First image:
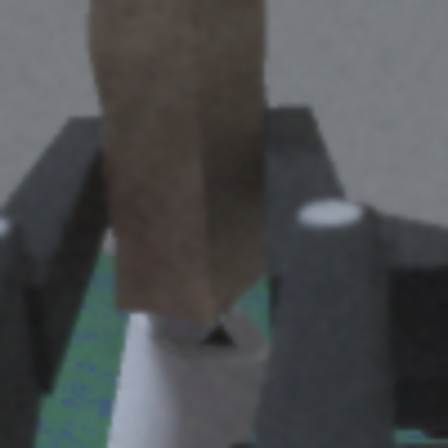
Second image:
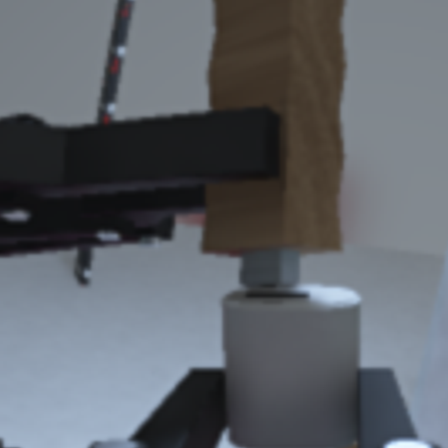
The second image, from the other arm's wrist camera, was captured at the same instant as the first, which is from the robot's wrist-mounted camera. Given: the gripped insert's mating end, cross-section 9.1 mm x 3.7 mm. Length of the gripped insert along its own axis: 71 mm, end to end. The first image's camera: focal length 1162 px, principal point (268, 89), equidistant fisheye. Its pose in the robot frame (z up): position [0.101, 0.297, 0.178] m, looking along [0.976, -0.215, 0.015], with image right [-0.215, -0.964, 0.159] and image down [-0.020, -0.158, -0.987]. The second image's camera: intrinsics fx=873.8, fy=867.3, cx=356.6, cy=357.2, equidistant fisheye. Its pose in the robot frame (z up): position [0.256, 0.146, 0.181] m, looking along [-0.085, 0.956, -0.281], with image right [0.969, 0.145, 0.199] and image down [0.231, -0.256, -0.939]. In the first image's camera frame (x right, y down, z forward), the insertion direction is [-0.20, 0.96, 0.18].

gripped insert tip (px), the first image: (204, 323)
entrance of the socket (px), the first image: (208, 328)
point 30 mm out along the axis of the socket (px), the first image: (259, 79)
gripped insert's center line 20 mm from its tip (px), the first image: (191, 158)
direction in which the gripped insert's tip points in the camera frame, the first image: [0.05, 0.97, 0.25]
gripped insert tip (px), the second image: (268, 285)
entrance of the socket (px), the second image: (277, 294)
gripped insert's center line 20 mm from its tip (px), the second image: (272, 156)
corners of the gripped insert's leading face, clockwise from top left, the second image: (241, 286), (280, 283), (297, 285), (258, 287)
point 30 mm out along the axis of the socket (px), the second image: (274, 93)
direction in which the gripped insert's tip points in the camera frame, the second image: [-0.02, 1.00, 0.00]
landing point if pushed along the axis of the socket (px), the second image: (269, 293)
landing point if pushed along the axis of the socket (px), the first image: (202, 332)
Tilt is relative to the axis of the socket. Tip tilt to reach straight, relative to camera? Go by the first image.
4° toward the camera.
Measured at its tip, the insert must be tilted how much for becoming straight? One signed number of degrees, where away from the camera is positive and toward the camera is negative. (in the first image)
-4°
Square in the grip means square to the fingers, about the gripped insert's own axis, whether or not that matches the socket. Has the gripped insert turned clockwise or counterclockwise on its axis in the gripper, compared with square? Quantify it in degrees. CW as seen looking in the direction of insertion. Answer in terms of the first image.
23° clockwise
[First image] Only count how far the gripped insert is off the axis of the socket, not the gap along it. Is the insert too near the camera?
Yes
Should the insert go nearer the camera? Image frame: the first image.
No
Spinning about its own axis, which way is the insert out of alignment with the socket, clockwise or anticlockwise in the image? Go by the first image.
It's out clockwise.
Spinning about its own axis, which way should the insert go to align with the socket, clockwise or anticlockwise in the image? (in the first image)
It should go anticlockwise.
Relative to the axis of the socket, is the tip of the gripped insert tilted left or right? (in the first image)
right
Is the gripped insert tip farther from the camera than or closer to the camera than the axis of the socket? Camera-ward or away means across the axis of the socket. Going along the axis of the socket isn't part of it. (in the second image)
farther
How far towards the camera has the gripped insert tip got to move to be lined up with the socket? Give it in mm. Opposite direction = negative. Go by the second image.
1
